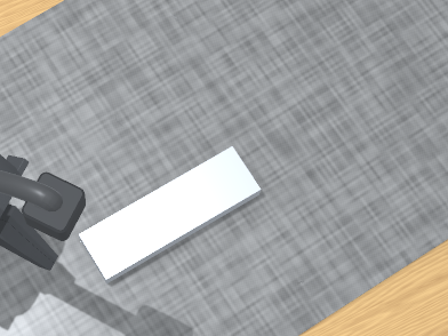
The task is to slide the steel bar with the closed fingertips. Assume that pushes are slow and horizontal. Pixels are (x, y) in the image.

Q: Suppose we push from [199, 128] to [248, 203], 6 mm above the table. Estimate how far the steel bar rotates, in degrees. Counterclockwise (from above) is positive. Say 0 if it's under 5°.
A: -32
